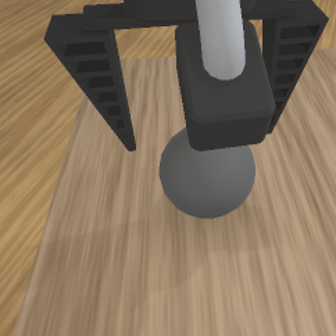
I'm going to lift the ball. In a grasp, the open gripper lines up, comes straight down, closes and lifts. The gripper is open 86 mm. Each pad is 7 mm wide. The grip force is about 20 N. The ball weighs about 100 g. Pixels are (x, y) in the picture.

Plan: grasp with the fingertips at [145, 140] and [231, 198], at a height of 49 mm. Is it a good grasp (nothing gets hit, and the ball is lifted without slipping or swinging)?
No
